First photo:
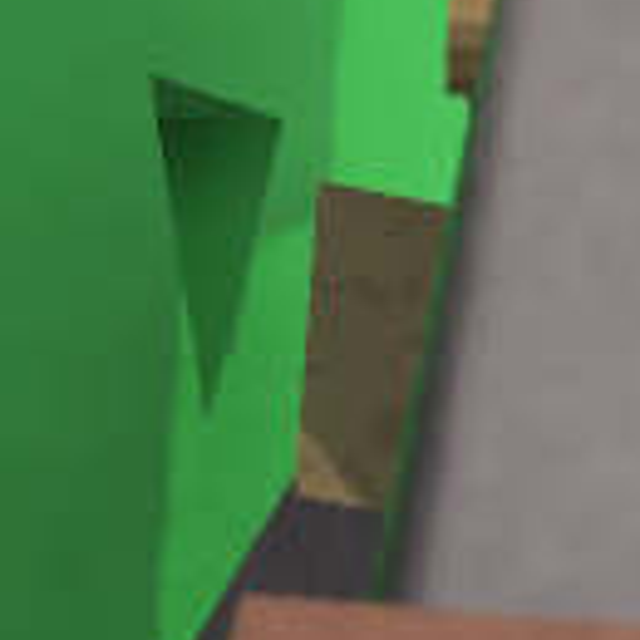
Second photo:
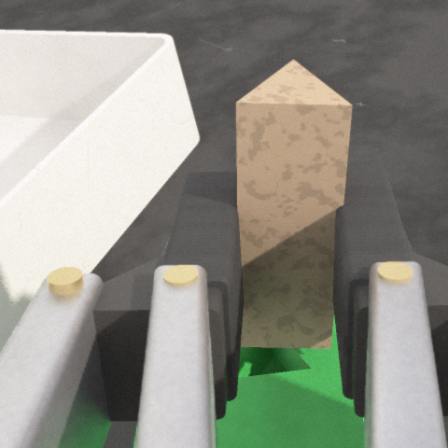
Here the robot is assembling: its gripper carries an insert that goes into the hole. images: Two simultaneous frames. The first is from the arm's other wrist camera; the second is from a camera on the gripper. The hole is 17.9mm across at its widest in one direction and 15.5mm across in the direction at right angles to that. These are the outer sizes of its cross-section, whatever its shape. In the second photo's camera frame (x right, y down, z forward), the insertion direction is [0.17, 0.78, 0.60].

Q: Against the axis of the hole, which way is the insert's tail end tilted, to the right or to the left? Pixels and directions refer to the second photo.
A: right
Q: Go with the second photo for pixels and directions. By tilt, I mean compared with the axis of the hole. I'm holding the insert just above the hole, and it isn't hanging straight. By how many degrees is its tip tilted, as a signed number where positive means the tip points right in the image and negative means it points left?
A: -11°
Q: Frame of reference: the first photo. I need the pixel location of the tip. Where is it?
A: x=335, y=296
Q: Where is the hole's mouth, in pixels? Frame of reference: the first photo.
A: x=216, y=206
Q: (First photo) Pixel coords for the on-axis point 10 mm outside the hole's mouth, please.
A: x=421, y=210
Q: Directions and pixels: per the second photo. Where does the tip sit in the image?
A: x=285, y=328
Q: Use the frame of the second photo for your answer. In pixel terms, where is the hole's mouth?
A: x=263, y=353
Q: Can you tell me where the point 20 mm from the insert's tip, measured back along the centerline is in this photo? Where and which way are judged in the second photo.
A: x=288, y=244
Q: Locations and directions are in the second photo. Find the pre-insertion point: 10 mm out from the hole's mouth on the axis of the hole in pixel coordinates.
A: x=253, y=316
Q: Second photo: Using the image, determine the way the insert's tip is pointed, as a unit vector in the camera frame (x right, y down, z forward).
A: [-0.03, 0.80, 0.60]
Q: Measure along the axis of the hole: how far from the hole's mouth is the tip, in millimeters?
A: 5 mm
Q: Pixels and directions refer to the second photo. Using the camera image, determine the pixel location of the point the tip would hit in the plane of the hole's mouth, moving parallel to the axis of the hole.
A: x=289, y=347
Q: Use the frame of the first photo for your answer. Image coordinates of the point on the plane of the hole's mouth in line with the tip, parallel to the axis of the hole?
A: x=236, y=293
